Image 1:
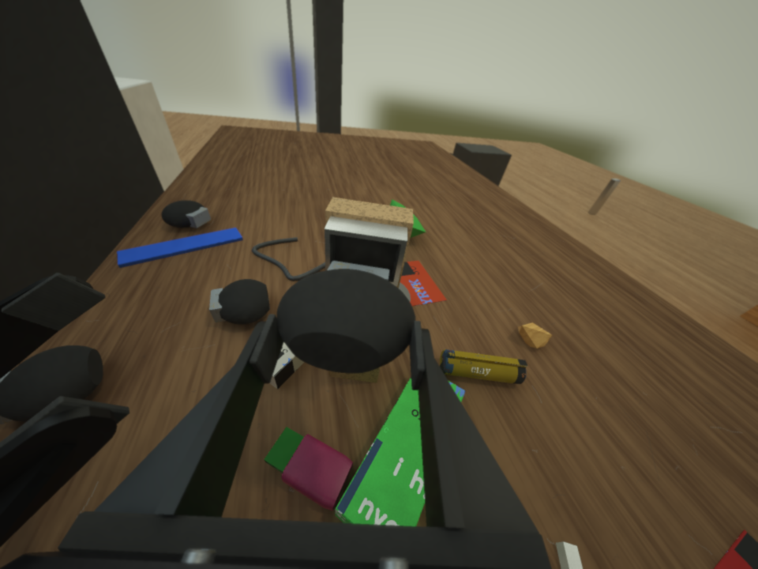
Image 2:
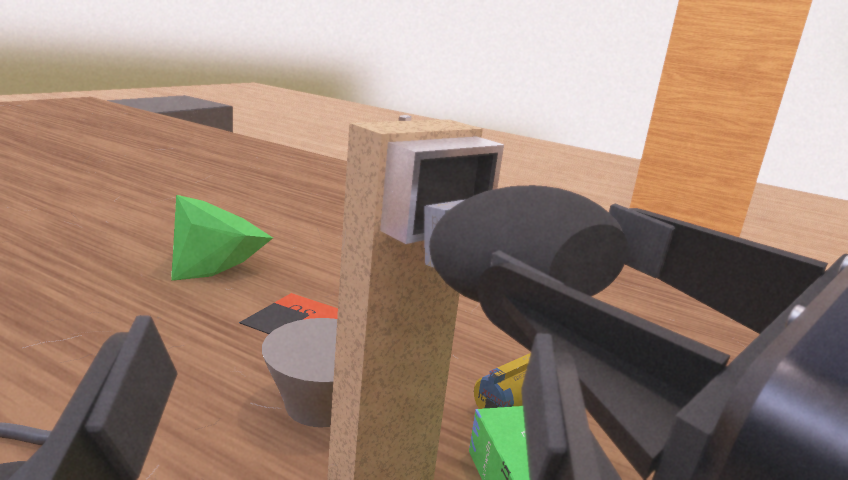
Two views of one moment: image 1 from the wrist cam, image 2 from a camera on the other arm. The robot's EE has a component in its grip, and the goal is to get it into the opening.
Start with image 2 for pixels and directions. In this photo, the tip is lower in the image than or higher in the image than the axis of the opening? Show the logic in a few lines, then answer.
Tip at [457, 228], opening at [456, 192]
Gap along the axis ≈ 3.1 mm
Pushed straight in, it lands at [451, 225]
Its miss has a component of 32.3 px down in the image
Scale that way ≈ 3.12 px/mm
Offset = 32.3 / 3.12 = 10.4 mm
Answer: Lower
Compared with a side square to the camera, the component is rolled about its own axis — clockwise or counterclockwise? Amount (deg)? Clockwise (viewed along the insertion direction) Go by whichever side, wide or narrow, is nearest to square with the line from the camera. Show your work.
Across its tip, its midline runs from [457, 254] to [458, 200]
Square to the camera, that would run from [451, 254] to [464, 201]
So it's rolled about 19° counterclockwise
Answer: 19° counterclockwise
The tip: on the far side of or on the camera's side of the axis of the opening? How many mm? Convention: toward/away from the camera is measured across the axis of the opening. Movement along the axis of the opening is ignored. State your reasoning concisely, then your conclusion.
Image 2: tip at [457, 228], opening at [456, 192]
Image 1: tip at [359, 279], opening at [363, 259]
Let g be the gap along the axis, d the offset away from image 2's camera, and s the offset downward in image 2
s ≈ 10.4 mm
In image 2 it looks 4.5 mm out along the axis: 0.74 g + 0.67 d - 0.02 s = 4.5
In image 1 it looks 0.3 mm across the axis (right is positive): 0.95 d - 0.3 s = 0.3
Solving: g = 3.1 mm, d = 3.6 mm
Answer: 3.6 mm to the far side
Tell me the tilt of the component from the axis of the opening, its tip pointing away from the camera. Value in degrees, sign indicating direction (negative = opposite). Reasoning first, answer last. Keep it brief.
Tip at [457, 228]
50 mm back along its center line: [587, 261]
If it were straight, that would be at [588, 286]
The difference has a component of 9.5 px towards the camera
At about 1.84 px/mm, that's 9.5 / 1.84 = 5.2 mm
Its back end leans asin(5.2 / 50) = 6° that way, so its tip points away from the camera
Answer: 6
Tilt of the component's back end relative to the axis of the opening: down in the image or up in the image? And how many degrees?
7° up
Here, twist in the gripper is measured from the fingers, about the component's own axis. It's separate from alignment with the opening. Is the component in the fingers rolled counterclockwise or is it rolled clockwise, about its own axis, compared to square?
Clockwise
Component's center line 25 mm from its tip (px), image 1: [350, 308]
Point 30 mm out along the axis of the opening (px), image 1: [354, 301]
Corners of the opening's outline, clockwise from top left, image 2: [422, 162], [495, 155], [486, 218], [415, 231]
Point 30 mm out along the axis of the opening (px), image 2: [529, 221]
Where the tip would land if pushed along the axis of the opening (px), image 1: [360, 276]
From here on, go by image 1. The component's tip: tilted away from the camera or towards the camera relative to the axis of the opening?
Away
